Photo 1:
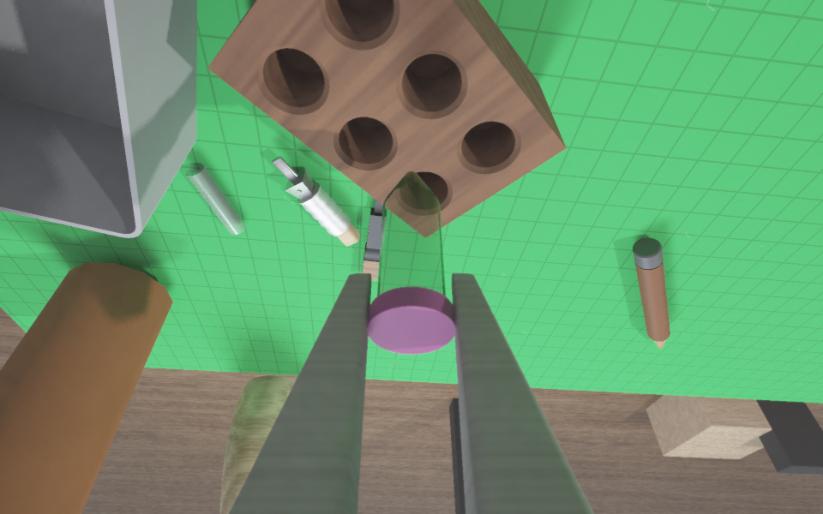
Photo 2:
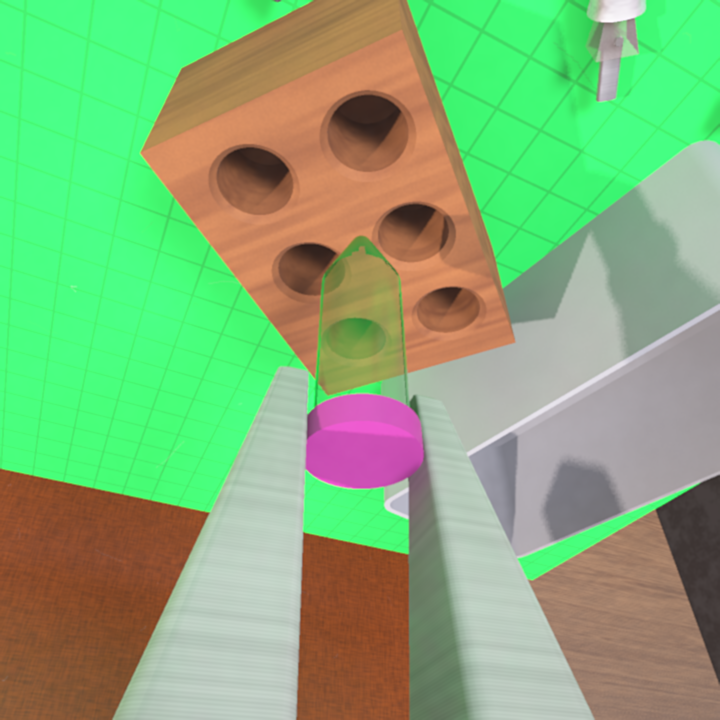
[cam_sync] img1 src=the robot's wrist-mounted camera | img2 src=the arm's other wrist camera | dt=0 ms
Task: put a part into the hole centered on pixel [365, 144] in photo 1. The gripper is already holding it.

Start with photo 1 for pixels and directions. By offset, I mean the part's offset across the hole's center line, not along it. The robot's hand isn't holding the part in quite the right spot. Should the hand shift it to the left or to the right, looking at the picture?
It should shift it to the left.

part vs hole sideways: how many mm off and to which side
19 mm, right

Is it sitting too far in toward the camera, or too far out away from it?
Too far out away from it
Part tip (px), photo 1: (411, 176)
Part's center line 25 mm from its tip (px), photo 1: (411, 220)
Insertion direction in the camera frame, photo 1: [0.00, -0.74, 0.67]
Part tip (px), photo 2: (361, 243)
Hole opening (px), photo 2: (413, 238)
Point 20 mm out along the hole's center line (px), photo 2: (417, 279)
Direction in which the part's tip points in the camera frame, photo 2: [0.00, -0.74, 0.67]
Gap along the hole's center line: 16 mm
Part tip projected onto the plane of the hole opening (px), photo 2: (361, 210)
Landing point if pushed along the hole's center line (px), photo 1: (411, 153)

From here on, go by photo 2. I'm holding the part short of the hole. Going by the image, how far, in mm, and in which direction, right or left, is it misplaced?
16 mm, left
